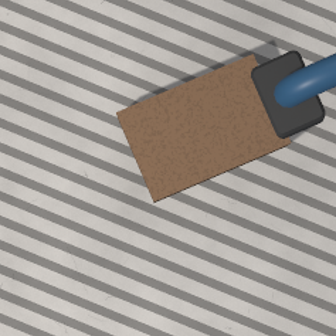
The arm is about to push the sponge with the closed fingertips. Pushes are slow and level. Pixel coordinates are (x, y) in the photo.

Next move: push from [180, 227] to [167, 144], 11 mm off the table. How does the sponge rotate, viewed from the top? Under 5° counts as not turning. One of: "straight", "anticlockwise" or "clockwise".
clockwise

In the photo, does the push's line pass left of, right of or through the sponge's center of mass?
Left of it
